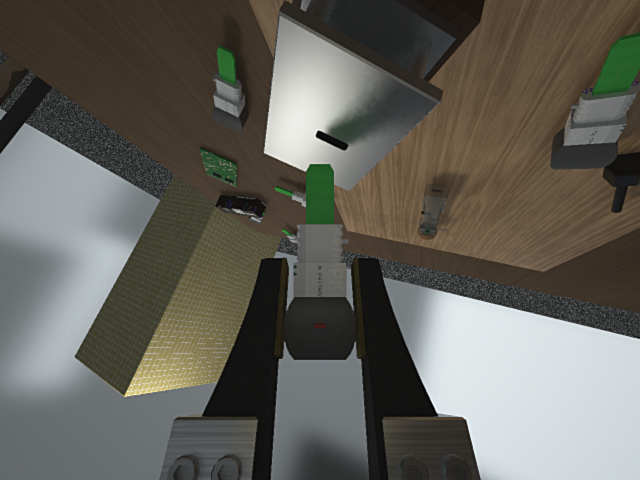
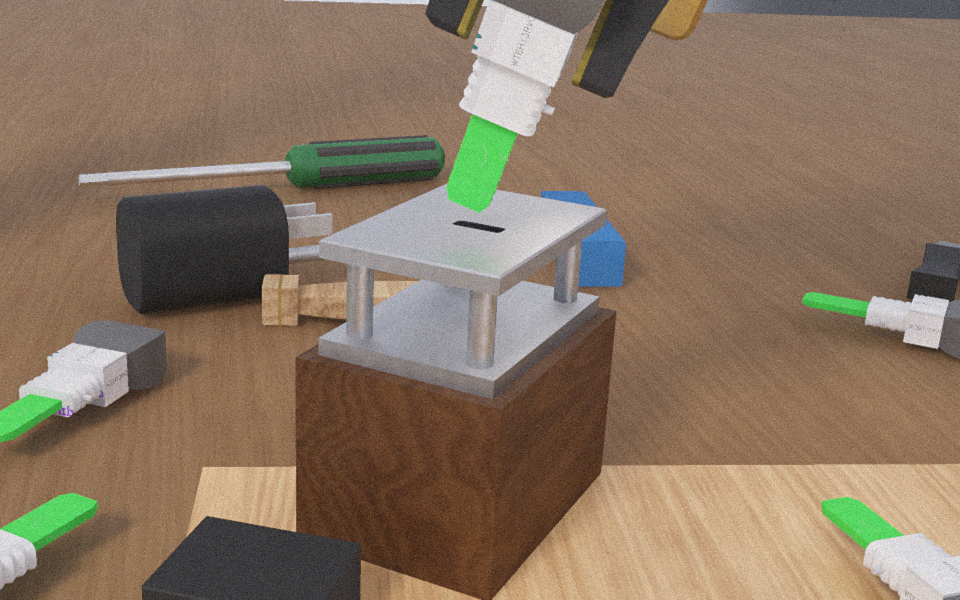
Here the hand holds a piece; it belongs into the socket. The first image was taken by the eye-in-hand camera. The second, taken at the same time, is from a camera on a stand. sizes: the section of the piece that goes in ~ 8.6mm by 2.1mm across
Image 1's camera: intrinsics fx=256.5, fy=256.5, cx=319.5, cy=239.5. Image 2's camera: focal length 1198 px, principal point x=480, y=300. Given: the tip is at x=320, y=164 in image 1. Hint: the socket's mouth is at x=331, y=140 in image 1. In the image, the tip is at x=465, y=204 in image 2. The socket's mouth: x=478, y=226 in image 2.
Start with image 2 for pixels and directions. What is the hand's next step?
Tilt the piece's rear end 15 deg left and 16 deg away from the camera, pivoting on its tip. Twist it 14 deg clockwise, as seen from its rear end. Shift the piece 0.28 cm right and 0.51 cm away from the camera. Then guide it straight in.
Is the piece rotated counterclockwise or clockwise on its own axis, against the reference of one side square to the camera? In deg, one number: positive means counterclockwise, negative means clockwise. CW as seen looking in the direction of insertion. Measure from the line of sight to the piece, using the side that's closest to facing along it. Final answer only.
-5
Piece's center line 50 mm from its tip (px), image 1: x=320, y=327
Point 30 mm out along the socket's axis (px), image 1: x=298, y=231
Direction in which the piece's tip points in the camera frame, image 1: [0.00, -1.00, 0.07]
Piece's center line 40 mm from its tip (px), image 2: x=537, y=10
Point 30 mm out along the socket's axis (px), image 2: x=487, y=69
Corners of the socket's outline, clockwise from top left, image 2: x=452, y=224, x=460, y=220, x=505, y=228, x=498, y=233
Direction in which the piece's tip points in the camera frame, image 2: [-0.31, 0.77, 0.56]
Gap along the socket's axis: 0.56 cm
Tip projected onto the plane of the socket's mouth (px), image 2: x=463, y=233
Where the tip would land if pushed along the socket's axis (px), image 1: x=325, y=150
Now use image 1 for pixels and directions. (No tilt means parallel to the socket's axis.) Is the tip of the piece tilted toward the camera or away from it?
toward
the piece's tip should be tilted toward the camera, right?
no
